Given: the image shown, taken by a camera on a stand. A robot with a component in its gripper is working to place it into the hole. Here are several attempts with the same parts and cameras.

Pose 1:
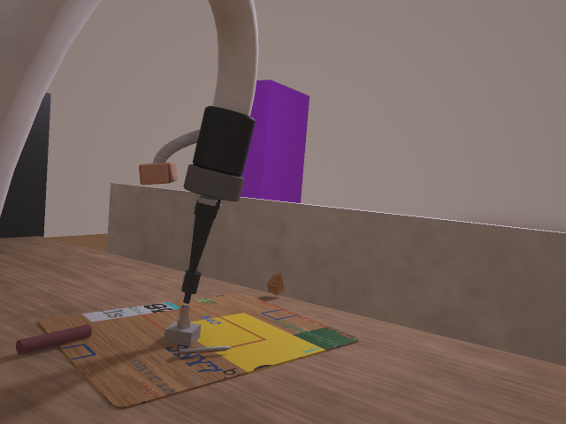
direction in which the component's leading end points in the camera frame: [-0.25, 0.96, 0.09]

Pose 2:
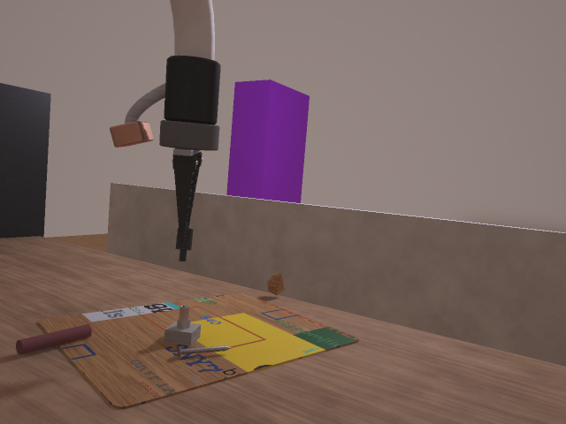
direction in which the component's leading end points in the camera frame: [-0.05, 0.98, -0.21]
